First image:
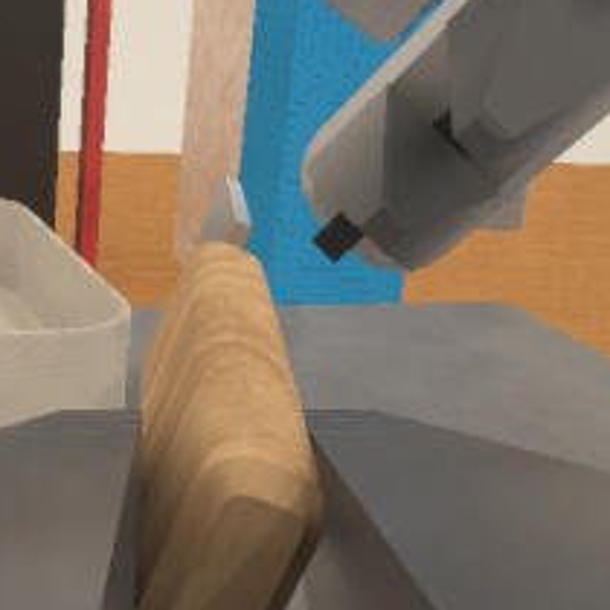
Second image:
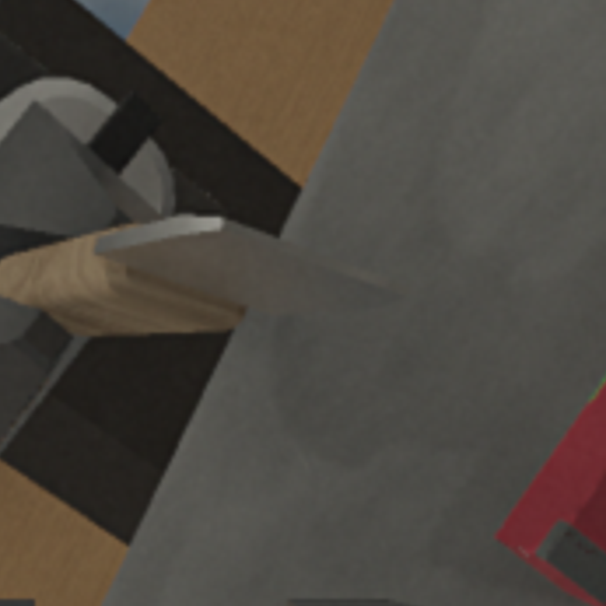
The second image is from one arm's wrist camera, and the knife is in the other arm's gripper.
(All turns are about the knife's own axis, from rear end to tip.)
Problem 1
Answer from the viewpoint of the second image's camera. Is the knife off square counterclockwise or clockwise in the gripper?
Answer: Counterclockwise
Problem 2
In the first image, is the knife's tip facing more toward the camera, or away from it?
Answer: Away
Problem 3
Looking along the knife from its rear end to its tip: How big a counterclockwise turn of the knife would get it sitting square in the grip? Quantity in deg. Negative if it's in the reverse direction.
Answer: 22.6
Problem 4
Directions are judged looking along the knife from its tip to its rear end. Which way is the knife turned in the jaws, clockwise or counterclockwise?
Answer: Counterclockwise
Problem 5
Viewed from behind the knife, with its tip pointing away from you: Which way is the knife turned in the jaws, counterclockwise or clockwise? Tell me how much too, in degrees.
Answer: Clockwise, 22.6°
